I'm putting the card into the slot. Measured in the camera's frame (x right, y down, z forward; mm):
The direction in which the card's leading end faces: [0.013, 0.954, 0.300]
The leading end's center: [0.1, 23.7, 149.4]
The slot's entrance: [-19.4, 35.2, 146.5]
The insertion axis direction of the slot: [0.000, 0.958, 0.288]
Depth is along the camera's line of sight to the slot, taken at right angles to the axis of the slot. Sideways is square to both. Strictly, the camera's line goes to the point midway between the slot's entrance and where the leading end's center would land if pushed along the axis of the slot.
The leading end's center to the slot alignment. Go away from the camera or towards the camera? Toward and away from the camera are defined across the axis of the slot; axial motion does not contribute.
towards

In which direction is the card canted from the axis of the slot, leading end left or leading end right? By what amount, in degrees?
right, 1°

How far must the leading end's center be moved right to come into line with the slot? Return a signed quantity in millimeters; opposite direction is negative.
-20

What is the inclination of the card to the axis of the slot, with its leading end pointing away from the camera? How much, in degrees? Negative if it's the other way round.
1
